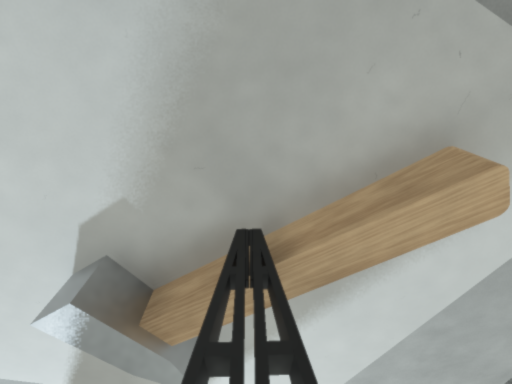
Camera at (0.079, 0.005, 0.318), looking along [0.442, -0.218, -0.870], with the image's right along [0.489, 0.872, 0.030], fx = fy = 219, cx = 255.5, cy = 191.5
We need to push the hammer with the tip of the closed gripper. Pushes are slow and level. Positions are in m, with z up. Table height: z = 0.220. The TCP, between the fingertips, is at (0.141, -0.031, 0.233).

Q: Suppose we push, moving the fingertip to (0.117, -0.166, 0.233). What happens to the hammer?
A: It slides, and turns counterclockwise by about 35° (seen from above).

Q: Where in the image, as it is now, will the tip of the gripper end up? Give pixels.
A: (27, 297)

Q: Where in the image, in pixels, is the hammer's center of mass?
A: (150, 322)

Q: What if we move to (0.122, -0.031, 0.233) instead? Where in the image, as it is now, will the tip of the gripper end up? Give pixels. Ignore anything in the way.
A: (228, 205)

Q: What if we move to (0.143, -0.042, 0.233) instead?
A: (232, 244)

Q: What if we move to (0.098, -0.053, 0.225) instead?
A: (161, 177)
